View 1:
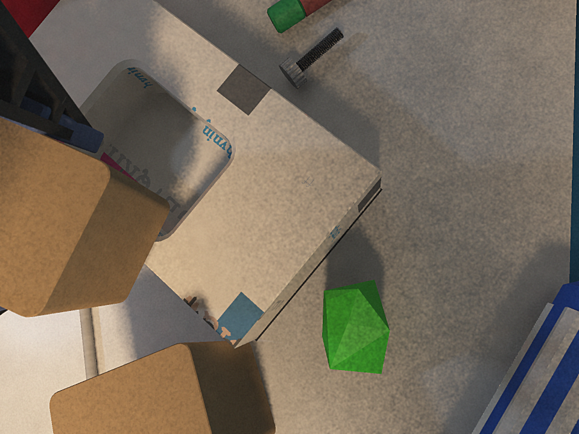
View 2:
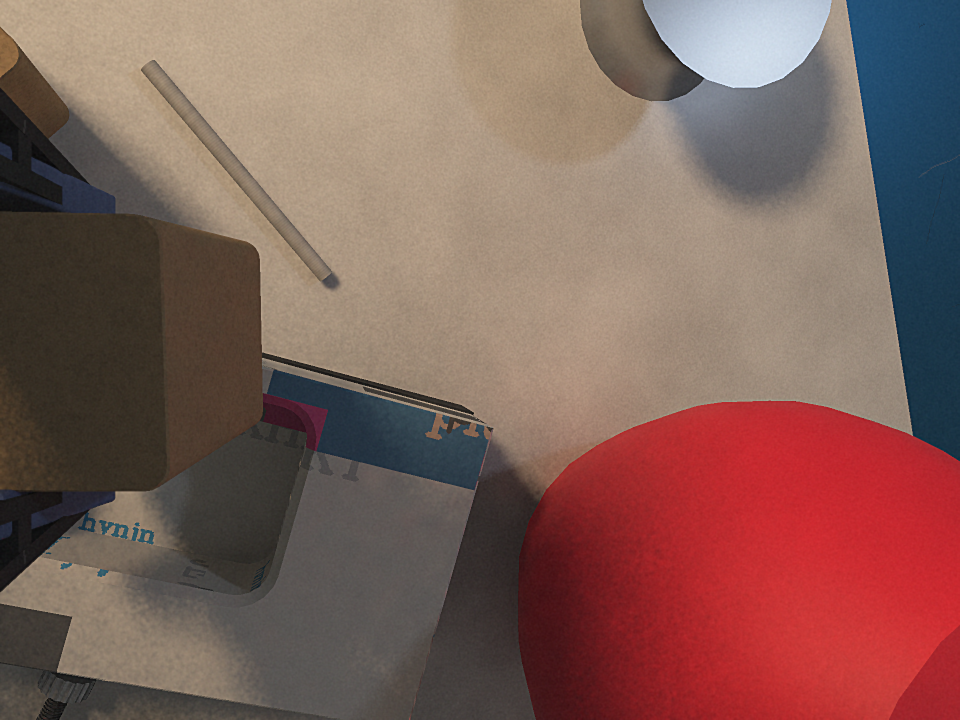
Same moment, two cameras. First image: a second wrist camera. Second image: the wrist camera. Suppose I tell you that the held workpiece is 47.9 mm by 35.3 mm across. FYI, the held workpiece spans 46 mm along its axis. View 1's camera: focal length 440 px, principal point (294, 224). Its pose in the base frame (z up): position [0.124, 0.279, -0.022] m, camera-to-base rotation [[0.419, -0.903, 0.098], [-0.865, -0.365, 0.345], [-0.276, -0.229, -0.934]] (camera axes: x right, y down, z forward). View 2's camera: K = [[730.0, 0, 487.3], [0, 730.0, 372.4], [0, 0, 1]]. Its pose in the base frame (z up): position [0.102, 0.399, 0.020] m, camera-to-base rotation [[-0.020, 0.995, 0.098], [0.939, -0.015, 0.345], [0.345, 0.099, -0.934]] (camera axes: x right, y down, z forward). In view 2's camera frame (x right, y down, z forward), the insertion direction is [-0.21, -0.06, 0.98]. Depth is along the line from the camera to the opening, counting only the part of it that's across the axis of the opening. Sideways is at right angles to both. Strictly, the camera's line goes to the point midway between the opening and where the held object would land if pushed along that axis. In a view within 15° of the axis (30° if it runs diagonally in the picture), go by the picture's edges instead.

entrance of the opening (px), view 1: (141, 147)
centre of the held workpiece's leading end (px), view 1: (79, 222)
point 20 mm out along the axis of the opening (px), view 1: (107, 126)
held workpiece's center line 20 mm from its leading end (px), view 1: (43, 213)
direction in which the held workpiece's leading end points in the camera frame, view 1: [0.00, 0.12, 0.99]
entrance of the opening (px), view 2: (155, 480)
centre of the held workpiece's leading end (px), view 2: (132, 334)
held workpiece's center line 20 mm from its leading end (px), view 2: (77, 341)
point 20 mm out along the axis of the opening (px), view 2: (130, 502)
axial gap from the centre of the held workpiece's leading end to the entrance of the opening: 13 mm
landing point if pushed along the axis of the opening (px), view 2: (149, 333)
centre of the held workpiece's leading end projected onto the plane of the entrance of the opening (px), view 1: (104, 228)

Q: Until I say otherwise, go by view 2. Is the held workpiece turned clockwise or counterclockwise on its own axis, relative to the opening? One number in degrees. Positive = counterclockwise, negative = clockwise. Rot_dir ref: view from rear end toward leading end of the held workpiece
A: 16.0

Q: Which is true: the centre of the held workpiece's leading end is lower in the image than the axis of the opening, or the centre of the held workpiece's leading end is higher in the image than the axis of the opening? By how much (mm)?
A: 30 mm higher

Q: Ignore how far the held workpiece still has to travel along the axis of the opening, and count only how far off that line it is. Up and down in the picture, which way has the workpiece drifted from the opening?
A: Up

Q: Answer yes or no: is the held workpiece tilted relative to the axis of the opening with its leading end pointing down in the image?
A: no

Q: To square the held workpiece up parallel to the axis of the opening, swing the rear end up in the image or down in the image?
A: up

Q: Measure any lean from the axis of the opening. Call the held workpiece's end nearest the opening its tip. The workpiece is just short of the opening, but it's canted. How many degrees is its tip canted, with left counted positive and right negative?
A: -9.8°

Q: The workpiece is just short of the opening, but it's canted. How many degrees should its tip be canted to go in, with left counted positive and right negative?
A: +9.8°

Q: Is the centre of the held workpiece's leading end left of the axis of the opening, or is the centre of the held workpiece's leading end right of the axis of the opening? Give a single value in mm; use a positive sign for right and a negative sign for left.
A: 0

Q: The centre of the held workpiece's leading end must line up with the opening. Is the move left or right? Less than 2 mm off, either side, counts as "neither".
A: neither

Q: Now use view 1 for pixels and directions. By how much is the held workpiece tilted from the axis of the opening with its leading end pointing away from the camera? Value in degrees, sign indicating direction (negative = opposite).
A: 9.9
